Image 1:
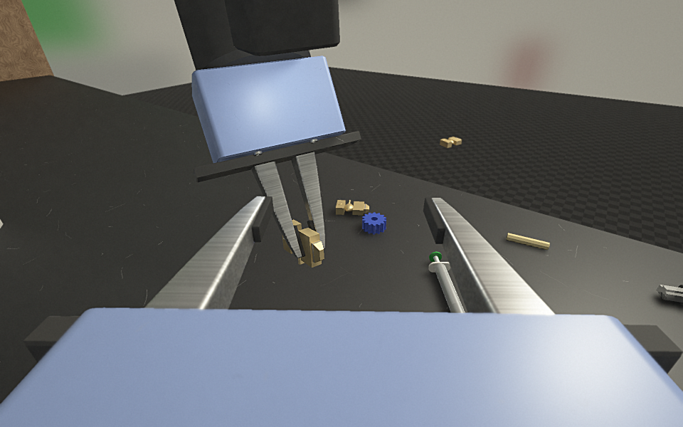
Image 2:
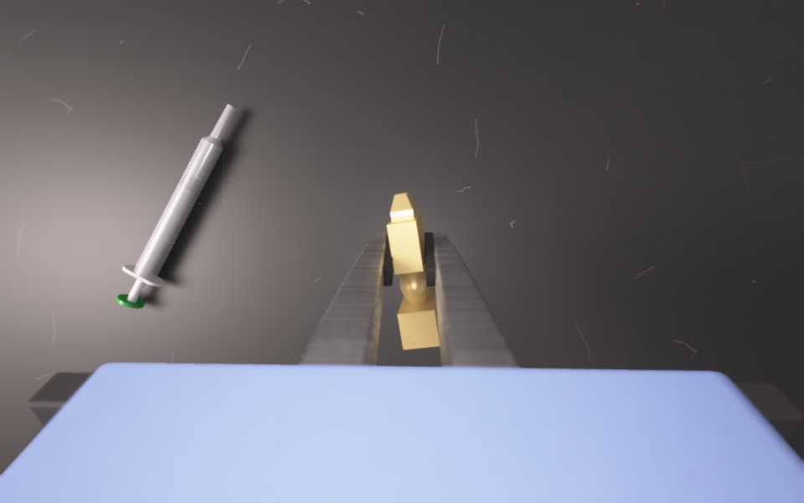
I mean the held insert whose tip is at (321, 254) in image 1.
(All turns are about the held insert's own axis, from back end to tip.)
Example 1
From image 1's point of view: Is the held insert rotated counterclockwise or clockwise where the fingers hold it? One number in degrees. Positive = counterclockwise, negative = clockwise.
-5.5

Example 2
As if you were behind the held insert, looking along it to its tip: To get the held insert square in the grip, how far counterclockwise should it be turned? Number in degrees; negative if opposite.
-5.5

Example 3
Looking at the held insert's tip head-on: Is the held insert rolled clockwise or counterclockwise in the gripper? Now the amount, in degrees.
Clockwise, 5.5°

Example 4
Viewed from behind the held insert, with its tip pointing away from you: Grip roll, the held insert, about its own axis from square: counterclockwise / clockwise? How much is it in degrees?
Counterclockwise, 5.5°
